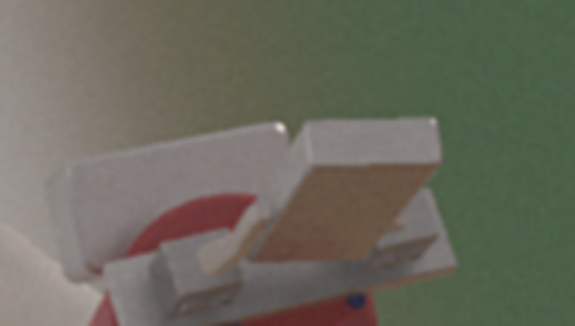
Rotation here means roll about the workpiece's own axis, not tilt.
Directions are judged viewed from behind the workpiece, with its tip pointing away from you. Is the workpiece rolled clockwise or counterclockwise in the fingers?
Counterclockwise
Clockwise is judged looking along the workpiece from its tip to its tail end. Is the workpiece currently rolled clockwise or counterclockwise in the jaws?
Clockwise
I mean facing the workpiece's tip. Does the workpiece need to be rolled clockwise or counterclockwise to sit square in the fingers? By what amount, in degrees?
Counterclockwise, 12 degrees
